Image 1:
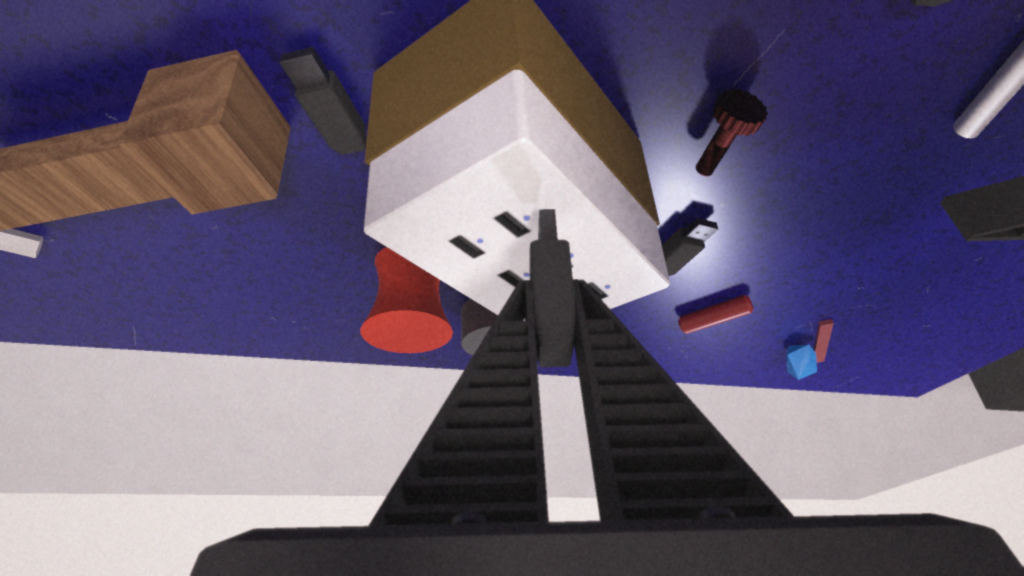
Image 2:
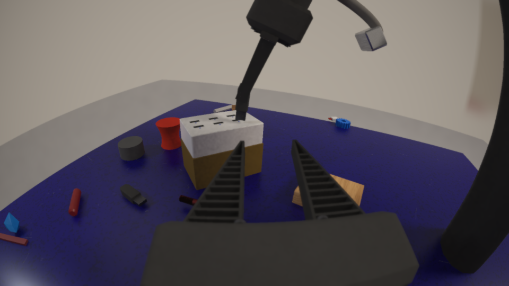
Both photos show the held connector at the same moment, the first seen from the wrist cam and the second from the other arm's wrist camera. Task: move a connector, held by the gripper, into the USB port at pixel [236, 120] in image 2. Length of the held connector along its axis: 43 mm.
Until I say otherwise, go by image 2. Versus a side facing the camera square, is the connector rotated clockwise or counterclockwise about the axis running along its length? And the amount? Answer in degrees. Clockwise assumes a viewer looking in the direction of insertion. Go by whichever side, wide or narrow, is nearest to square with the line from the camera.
Unclear from this view: somewhere between 14.0° clockwise and 32.0° counterclockwise. A closer look or another angle would help.

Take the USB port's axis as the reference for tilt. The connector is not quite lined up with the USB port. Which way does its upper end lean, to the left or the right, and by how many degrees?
To the right, 5.4°

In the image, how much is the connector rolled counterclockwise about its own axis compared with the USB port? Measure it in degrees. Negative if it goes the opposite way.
-35.6

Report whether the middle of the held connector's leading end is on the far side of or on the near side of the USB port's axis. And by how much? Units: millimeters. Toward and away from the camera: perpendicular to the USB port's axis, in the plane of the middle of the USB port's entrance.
near side, 10 mm

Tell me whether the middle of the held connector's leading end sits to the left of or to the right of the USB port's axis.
right

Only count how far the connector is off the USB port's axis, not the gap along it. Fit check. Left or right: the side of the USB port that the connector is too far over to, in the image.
Right
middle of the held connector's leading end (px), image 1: [546, 223]
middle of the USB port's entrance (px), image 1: [512, 224]
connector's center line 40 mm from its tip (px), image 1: [554, 343]
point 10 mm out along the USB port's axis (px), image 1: [514, 252]
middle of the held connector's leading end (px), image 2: [240, 119]
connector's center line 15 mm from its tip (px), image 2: [241, 107]
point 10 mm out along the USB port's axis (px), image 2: [237, 112]
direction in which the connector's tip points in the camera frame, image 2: [-0.14, 0.89, 0.42]
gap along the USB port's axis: 5 mm
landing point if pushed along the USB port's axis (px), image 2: [240, 123]
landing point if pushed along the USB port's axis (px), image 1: [545, 211]

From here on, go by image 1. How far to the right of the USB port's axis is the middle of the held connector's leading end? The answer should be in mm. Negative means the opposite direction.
10
